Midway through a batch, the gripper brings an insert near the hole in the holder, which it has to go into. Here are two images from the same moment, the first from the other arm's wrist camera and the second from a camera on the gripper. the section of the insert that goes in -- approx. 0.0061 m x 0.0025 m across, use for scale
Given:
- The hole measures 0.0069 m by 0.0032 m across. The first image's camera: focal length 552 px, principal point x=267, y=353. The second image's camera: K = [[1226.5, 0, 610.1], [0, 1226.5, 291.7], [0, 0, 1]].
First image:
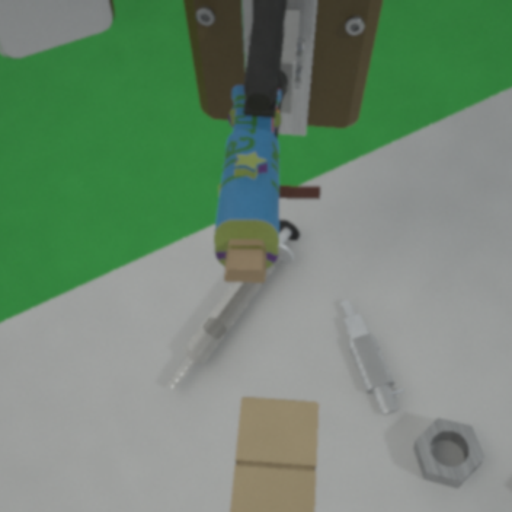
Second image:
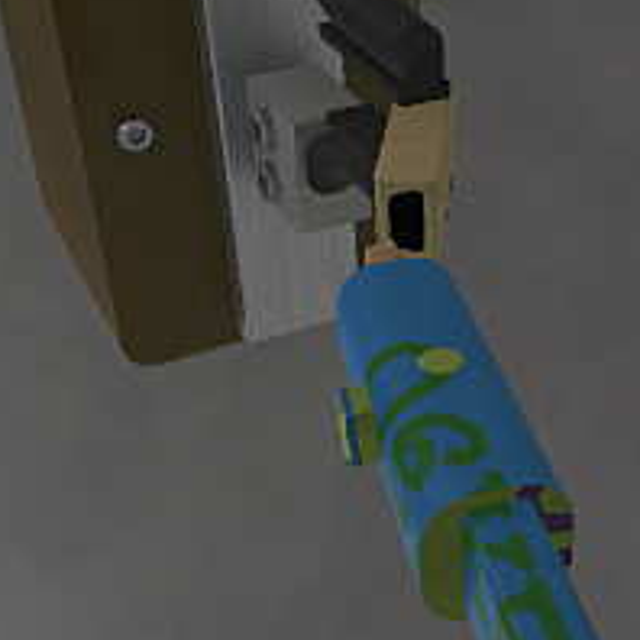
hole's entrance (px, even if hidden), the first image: x=279, y=405
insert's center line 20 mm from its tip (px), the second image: x=437, y=407
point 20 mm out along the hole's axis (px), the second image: x=382, y=340
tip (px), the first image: x=244, y=276
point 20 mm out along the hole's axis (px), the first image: x=288, y=273

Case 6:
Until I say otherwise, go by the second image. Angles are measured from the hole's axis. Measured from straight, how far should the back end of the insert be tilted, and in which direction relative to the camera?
7°, away from the camera

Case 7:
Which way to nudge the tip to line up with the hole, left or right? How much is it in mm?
1.3 mm right

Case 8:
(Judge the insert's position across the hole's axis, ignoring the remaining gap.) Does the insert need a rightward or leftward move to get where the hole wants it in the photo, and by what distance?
Rightward, 1.3 mm

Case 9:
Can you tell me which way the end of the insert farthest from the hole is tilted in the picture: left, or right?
Right

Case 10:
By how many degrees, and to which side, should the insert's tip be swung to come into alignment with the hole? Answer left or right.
17 degrees, right
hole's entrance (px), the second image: x=406, y=221
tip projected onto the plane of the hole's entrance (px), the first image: x=230, y=402
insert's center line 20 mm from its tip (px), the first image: x=249, y=199
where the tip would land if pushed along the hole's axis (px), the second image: x=404, y=164
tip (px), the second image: x=380, y=272
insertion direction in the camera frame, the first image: [-0.07, 0.91, -0.42]

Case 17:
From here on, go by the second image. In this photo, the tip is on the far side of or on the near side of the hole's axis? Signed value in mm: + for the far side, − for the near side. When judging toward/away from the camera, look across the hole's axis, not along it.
-6.1

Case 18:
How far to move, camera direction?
6.1 mm away from the camera.

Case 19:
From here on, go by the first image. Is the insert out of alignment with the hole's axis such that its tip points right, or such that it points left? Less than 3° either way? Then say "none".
none

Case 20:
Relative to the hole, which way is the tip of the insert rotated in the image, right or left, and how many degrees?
Right, 2 degrees
